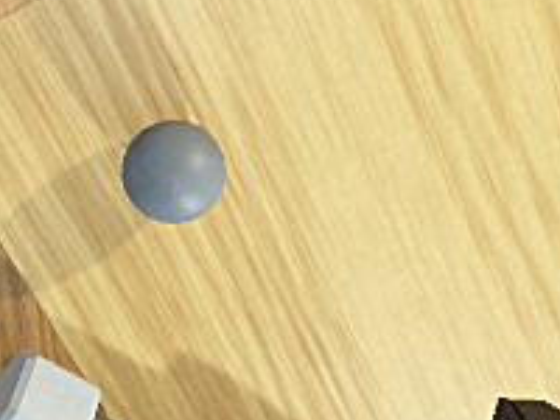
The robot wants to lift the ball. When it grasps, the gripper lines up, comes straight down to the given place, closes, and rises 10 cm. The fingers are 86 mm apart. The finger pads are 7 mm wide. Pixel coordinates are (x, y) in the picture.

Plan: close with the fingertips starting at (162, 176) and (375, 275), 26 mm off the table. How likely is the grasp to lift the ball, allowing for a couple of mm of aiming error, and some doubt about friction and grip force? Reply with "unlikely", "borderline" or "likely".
unlikely
